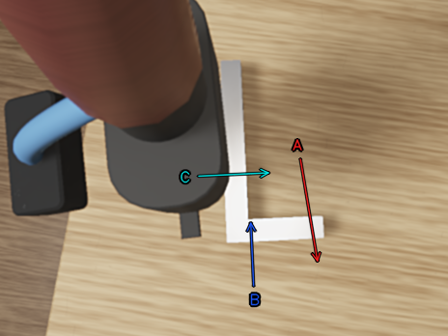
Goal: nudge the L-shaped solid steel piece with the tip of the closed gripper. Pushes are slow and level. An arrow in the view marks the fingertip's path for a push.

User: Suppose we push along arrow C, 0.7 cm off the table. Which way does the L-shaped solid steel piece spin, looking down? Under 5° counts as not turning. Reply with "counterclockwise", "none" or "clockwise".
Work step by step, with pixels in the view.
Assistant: The push goes from [198, 176] to [268, 172].
In the view, it goes mostly right.
The center of mass is at [248, 173].
The push's line passes through the center of mass.
Pushing right, through the center of mass, slides it with almost no turn.
Answer: none
